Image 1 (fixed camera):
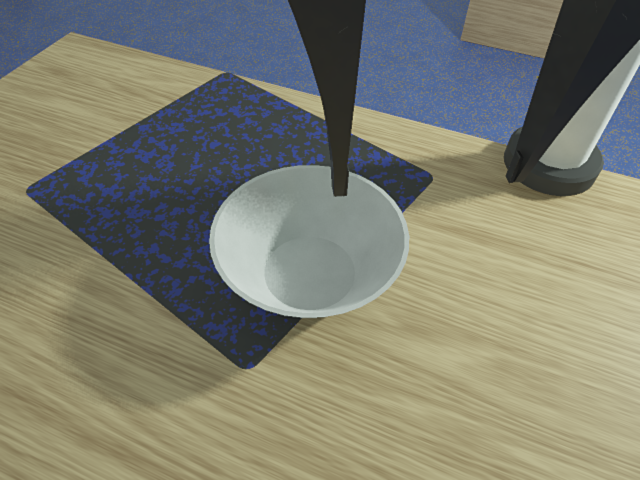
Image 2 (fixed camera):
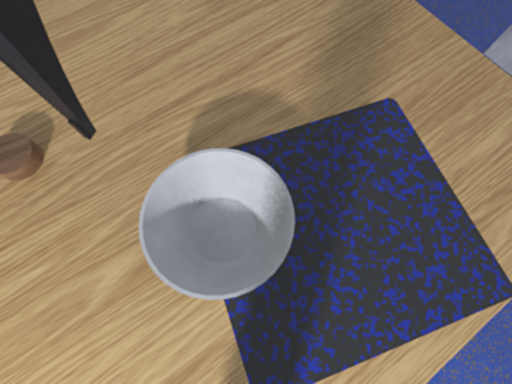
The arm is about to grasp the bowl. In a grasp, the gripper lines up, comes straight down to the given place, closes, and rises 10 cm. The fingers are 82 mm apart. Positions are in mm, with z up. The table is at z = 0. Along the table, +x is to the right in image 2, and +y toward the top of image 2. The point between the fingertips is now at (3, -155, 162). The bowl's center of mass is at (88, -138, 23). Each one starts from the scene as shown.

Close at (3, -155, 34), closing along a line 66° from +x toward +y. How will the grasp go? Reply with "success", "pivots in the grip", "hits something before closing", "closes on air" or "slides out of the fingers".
hits something before closing

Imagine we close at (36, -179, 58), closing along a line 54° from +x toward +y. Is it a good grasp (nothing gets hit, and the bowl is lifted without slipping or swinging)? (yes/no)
no

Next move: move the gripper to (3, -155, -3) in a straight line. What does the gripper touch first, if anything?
The bowl
